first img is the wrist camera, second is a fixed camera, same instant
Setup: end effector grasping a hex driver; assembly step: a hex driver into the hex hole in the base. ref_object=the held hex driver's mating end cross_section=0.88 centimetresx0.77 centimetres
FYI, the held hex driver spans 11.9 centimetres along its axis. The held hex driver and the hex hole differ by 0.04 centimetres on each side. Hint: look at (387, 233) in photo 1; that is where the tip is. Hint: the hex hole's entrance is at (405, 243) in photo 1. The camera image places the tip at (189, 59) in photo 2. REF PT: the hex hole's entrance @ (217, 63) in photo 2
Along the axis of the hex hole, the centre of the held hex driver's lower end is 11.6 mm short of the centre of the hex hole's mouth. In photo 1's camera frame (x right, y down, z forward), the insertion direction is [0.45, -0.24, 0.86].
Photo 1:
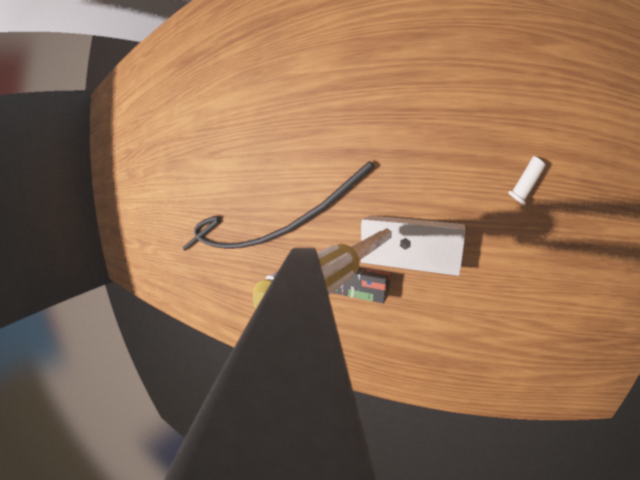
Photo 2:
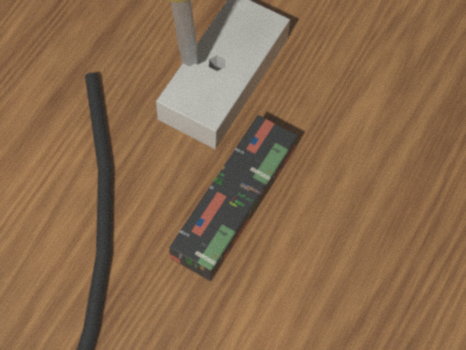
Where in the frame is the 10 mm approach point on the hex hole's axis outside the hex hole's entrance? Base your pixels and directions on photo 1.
(402, 247)

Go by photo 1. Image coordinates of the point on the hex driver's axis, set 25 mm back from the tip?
(373, 242)

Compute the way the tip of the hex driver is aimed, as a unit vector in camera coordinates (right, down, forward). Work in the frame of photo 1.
[0.53, -0.22, 0.82]

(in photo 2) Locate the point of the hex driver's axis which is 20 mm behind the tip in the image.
(186, 38)

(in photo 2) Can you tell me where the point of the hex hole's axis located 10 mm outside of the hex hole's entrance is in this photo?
(217, 52)

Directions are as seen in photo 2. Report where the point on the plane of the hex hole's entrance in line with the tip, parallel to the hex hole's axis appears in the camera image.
(190, 71)

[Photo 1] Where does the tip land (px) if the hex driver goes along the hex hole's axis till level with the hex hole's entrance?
(390, 230)

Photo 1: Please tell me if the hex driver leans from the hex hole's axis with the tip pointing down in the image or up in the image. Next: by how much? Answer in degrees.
0.6° down

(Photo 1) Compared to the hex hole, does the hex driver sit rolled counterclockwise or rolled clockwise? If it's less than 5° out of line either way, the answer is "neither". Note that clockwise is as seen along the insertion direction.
neither

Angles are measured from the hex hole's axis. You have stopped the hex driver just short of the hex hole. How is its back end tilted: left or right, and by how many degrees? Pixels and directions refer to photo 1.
Left, 5.1°

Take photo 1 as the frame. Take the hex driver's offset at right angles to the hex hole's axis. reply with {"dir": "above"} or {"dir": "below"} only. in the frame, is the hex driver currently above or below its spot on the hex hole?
{"dir": "above"}

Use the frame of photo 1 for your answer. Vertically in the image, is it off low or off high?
High
